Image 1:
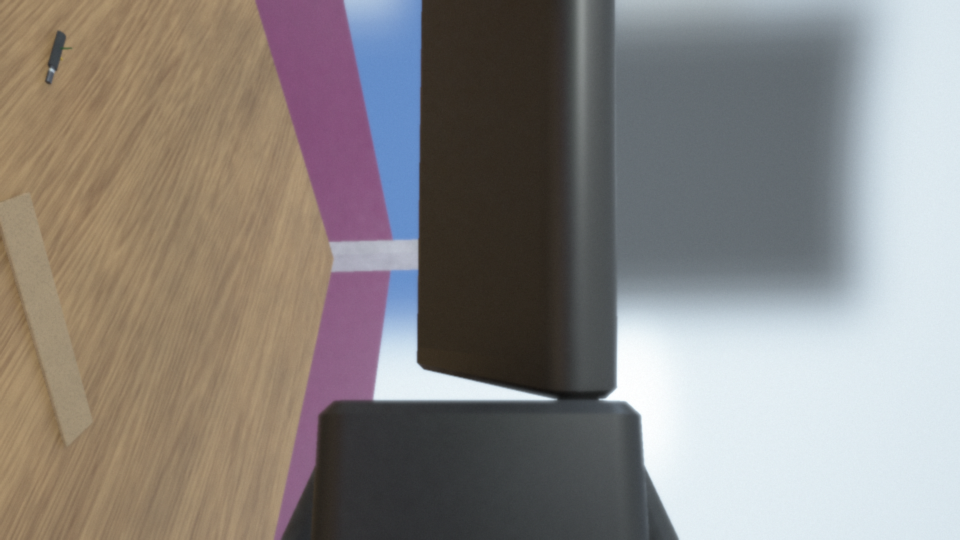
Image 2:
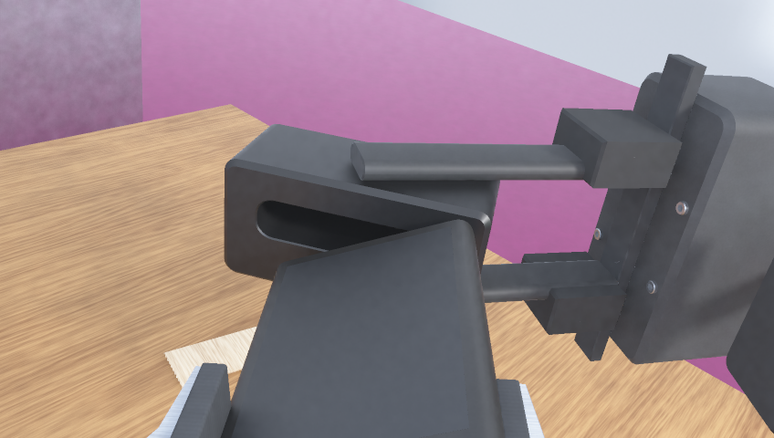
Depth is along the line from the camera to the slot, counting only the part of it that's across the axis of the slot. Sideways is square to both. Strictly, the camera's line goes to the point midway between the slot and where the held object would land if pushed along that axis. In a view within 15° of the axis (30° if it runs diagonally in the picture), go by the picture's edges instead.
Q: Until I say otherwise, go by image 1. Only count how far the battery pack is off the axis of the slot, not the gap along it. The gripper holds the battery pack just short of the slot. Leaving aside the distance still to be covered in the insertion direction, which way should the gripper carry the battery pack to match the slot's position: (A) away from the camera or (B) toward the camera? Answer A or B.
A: A
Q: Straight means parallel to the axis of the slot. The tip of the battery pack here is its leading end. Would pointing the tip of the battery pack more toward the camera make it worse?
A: No
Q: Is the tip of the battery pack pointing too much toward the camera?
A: No
